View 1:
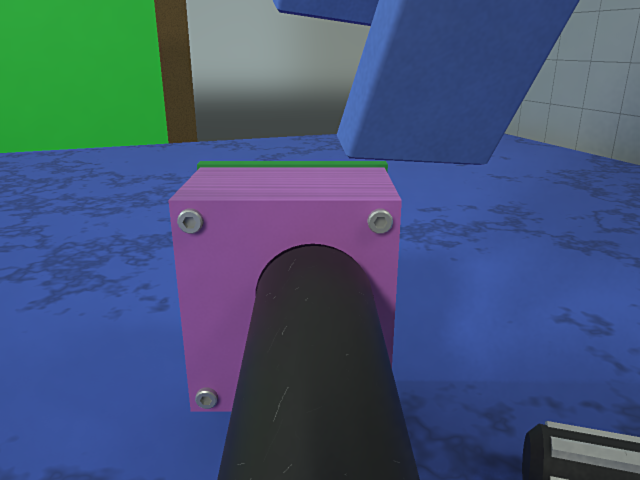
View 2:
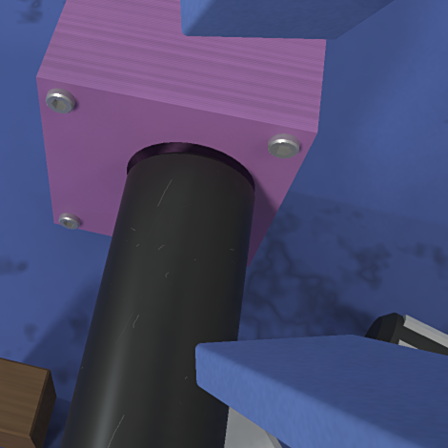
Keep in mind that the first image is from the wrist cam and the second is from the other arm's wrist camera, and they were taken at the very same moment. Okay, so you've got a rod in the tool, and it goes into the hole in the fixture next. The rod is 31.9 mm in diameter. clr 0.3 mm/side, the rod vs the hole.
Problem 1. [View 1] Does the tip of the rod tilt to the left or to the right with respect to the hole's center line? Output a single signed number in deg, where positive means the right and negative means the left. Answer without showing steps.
-1
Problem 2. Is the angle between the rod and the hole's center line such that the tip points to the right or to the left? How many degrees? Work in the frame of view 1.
Left, 1 degree
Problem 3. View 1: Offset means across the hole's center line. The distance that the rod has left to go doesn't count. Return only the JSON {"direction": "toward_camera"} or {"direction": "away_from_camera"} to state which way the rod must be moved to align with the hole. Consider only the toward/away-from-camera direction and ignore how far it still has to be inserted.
{"direction": "away_from_camera"}
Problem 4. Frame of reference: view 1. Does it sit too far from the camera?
No.
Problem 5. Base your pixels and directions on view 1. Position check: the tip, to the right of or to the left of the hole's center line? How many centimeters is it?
0.0 cm
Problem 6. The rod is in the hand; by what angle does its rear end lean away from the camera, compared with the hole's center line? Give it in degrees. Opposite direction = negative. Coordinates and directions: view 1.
0
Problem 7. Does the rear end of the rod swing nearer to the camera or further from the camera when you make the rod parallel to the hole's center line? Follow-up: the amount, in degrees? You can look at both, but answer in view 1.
0 degrees
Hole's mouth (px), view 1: (313, 297)
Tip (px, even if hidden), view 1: (314, 296)
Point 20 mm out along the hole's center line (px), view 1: (312, 334)
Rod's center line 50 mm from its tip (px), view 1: (316, 418)
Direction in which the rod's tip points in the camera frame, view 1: [-0.02, -0.36, 0.93]
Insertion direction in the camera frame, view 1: [0.00, -0.35, 0.94]
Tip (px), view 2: (190, 185)
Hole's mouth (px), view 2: (189, 182)
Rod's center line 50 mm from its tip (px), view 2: (153, 382)
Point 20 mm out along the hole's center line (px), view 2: (174, 251)
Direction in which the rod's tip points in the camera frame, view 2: [0.22, -0.85, 0.48]
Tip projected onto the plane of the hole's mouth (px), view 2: (191, 180)
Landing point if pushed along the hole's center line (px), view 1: (314, 294)
